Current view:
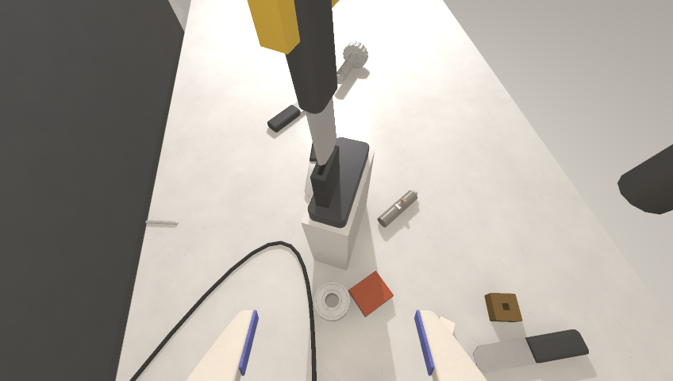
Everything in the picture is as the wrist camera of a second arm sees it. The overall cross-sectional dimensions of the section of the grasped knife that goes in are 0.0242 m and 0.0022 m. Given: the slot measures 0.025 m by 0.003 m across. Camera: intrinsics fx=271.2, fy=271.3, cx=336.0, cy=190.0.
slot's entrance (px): x=325, y=161
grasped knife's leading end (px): x=328, y=157
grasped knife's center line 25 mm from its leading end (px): x=325, y=137
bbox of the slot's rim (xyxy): [317, 148, 332, 175]
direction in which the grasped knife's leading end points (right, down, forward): [0.06, 0.40, 0.91]
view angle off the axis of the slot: 36°
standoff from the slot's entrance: 5.8 mm
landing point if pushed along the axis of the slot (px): x=329, y=161

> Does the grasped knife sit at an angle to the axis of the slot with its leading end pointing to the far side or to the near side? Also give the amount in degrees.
6° to the far side

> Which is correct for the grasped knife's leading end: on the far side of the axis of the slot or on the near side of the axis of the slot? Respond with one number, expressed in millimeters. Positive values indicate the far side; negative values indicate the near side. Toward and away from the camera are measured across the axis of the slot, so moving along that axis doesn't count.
-1.0

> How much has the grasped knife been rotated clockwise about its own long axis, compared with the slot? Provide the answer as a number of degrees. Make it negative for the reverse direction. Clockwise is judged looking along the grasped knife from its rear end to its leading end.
10

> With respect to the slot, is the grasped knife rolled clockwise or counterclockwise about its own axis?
clockwise

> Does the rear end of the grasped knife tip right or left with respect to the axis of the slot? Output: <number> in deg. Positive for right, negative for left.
-3
